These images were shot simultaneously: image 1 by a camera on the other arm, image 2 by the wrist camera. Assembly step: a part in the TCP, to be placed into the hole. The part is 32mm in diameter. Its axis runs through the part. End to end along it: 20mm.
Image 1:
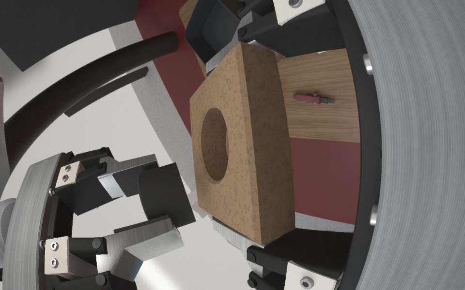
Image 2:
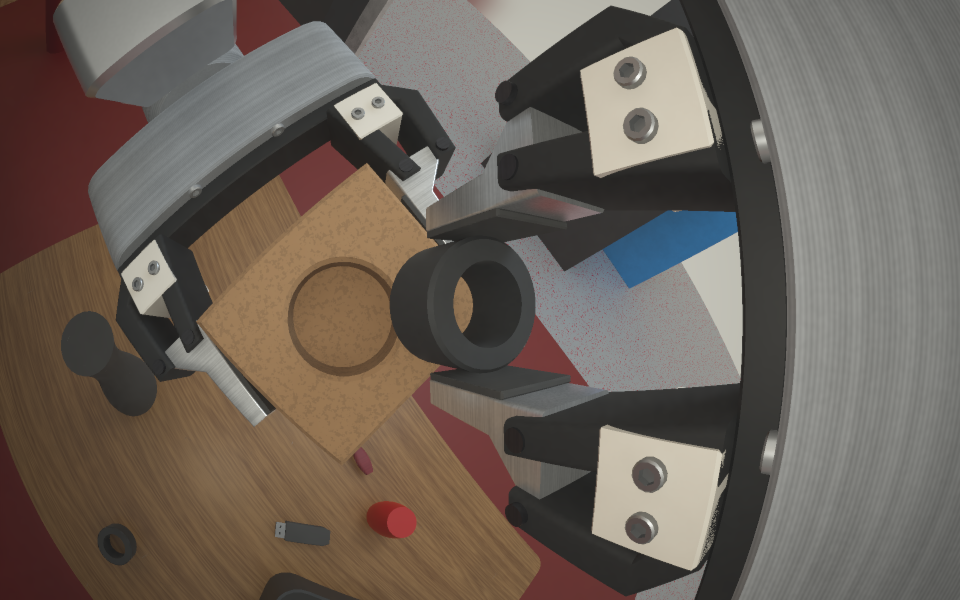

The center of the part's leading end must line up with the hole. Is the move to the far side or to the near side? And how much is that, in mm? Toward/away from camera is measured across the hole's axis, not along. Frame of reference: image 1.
16.3 mm to the near side
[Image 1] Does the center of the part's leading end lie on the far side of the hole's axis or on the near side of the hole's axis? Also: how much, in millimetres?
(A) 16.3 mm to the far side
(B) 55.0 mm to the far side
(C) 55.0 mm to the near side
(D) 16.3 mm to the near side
A
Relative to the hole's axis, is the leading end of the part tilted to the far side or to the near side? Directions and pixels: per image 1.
near side
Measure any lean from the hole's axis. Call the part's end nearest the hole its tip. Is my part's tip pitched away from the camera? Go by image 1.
No.
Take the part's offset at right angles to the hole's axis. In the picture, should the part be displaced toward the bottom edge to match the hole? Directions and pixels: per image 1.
No
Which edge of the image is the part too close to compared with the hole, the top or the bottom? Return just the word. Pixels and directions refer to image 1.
bottom
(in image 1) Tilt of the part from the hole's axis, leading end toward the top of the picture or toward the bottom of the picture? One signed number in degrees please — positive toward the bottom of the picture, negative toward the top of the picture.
-11
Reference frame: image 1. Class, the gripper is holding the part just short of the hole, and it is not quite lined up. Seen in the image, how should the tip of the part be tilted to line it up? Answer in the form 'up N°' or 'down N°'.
down 11°
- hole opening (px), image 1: (210, 144)
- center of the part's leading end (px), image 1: (185, 192)
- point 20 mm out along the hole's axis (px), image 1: (165, 146)
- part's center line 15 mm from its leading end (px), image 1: (157, 200)
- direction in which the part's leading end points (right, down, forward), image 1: [0.90, -0.27, 0.35]
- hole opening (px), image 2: (344, 319)
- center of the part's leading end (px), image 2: (443, 305)
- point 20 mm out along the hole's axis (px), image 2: (346, 324)
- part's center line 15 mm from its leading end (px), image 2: (476, 304)
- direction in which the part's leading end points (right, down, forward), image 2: [-0.61, 0.02, 0.79]
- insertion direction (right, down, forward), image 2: [-0.39, 0.00, 0.92]
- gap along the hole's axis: 10.1 mm
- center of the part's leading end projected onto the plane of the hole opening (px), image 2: (433, 304)
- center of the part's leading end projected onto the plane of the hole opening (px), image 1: (203, 189)
